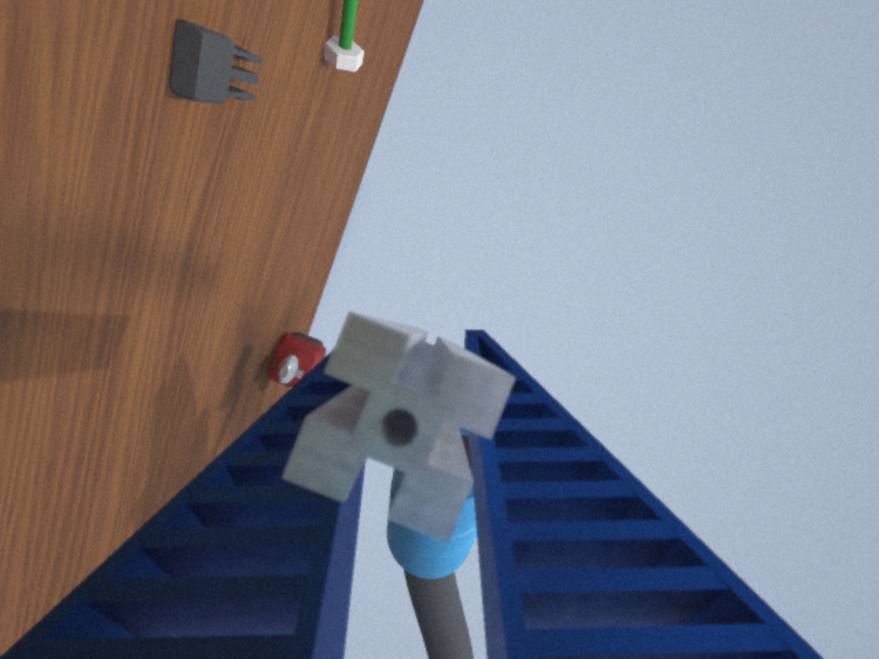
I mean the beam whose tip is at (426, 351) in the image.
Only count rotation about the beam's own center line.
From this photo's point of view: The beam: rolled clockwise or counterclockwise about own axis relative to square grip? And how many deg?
Clockwise, 22°

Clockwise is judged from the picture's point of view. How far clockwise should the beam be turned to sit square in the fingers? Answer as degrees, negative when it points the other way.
-22

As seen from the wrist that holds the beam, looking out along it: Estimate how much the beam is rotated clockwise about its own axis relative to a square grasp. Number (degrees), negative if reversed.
22
